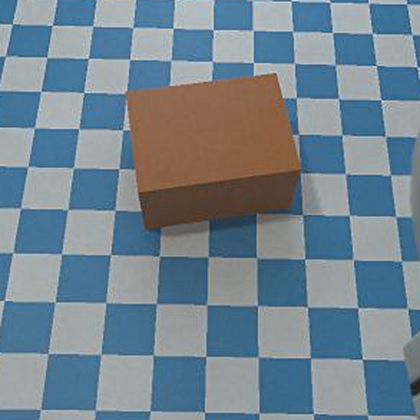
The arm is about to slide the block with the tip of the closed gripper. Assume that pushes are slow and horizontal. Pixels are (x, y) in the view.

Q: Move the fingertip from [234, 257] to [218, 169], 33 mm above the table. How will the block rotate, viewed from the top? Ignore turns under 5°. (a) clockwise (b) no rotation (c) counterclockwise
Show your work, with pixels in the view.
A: In the view, it goes mostly up.
The center of mass is at [210, 151]. Projected to the push's height, it's at [210, 139].
The push's line passes through the center of mass.
Pushing up, through the center of mass, slides it with almost no turn.
Answer: b
